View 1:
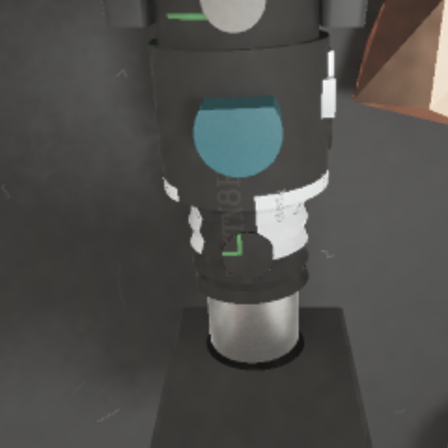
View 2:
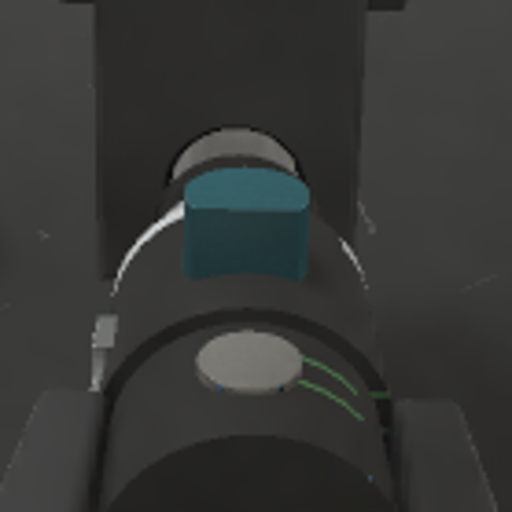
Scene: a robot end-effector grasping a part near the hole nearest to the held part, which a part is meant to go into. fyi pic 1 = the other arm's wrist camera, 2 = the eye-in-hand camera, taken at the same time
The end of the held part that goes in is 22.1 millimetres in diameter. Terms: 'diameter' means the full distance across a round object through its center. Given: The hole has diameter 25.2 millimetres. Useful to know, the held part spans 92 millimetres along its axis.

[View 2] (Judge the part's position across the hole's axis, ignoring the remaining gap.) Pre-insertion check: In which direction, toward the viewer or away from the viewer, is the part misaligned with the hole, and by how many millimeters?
Toward the viewer, 2.4 mm
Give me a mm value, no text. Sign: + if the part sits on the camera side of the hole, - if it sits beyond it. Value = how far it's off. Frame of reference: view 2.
2.4
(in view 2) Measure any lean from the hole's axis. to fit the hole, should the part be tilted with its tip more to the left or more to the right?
right
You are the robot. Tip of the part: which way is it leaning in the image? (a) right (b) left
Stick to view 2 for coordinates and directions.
b
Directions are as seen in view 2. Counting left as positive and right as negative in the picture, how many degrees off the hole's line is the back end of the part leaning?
-2°
